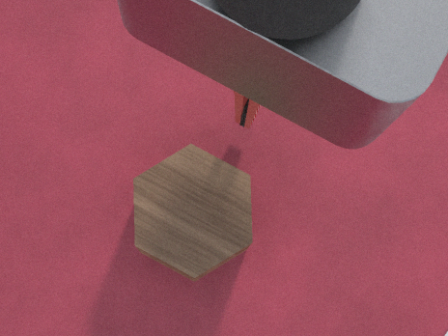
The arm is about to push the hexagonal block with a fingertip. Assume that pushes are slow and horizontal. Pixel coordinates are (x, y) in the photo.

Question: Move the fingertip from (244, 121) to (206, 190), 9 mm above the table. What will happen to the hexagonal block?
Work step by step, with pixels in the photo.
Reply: In the photo, it goes mostly down.
The center of mass is at (192, 215).
The push's line passes through the center of mass.
Pushing down, through the center of mass, slides it with almost no turn.
Answer: It slides along with almost no turn.
